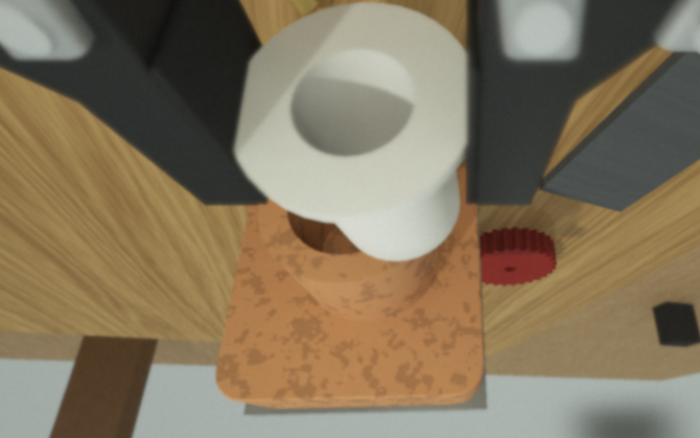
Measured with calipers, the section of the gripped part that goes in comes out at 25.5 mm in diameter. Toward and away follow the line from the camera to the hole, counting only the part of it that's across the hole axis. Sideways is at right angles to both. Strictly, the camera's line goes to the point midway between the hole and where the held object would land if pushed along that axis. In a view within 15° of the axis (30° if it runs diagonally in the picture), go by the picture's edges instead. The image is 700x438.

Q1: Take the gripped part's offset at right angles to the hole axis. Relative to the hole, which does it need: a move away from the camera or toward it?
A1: away
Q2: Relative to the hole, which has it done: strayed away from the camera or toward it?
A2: toward
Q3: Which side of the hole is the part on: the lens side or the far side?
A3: the lens side
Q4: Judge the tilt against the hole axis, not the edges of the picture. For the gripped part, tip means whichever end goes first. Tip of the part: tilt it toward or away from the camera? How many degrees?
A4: Toward, 5°
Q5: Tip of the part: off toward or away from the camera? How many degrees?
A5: Away, 5°
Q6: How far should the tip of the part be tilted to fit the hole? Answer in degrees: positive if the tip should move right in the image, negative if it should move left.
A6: -5°
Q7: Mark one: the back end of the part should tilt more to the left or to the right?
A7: right
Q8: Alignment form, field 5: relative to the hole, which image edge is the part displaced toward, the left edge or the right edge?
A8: Right edge
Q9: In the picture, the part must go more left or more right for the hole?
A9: More left
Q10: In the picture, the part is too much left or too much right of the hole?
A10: Too much right
